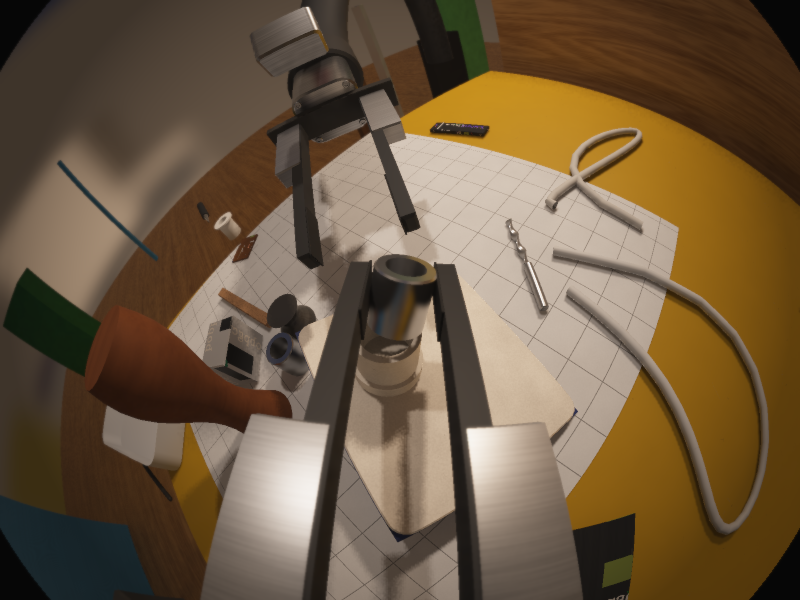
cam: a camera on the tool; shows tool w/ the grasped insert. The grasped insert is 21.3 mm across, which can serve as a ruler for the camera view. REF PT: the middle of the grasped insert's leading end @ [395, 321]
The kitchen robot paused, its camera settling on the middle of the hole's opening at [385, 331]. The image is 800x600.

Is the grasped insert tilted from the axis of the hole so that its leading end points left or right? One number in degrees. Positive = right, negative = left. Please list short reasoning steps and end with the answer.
Leading end at [395, 321]
20 mm back along its center line: [405, 273]
If it were straight, that would be at [395, 283]
The difference has a component of 10.3 px right
At about 3.09 px/mm, that's 10.3 / 3.09 = 3.3 mm
Its tail end leans asin(3.3 / 20) = 9° that way, so its leading end points left
Answer: -9
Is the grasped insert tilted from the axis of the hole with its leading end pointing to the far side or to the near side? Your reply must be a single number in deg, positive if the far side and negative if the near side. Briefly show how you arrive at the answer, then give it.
Leading end at [395, 321]
20 mm back along its center line: [405, 273]
If it were straight, that would be at [395, 283]
The difference has a component of 12.0 px to the far side
At about 2.15 px/mm, that's 12.0 / 2.15 = 5.6 mm
Its tail end leans asin(5.6 / 20) = 16° that way, so its leading end points to the near side
Answer: -16
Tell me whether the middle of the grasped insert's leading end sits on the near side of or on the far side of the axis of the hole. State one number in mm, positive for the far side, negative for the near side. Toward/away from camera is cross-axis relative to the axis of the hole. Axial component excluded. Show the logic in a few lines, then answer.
Leading end at [395, 321], hole at [385, 331]
Gap along the axis ≈ 5.8 mm
Pushed straight in, it lands at [395, 330]
Its miss has a component of 0.6 px to the far side
Scale that way ≈ 2.12 px/mm
Offset = 0.6 / 2.12 = 0.3 mm
Answer: 0.3
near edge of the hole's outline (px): [386, 356]
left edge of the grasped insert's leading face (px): [366, 318]
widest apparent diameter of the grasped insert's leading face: 58 px
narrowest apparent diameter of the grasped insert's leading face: 34 px
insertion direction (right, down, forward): [-0.01, 0.66, 0.75]
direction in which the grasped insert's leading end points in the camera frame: [-0.17, 0.84, 0.52]
